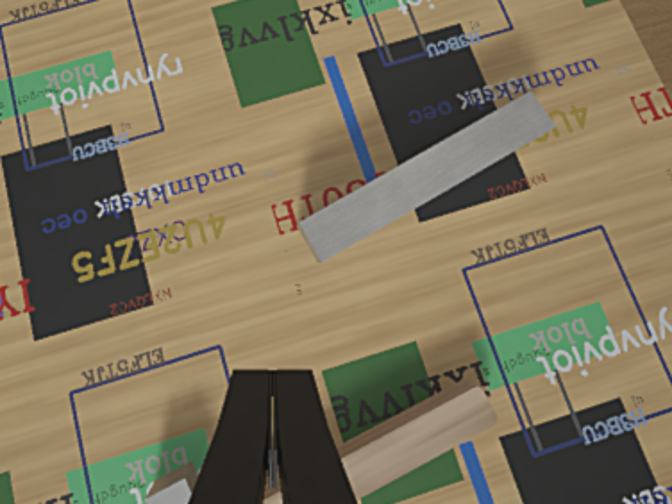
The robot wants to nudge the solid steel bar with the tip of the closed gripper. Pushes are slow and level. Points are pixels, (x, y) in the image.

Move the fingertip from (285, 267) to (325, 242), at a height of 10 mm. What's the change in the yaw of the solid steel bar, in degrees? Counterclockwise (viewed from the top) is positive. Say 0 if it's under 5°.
0
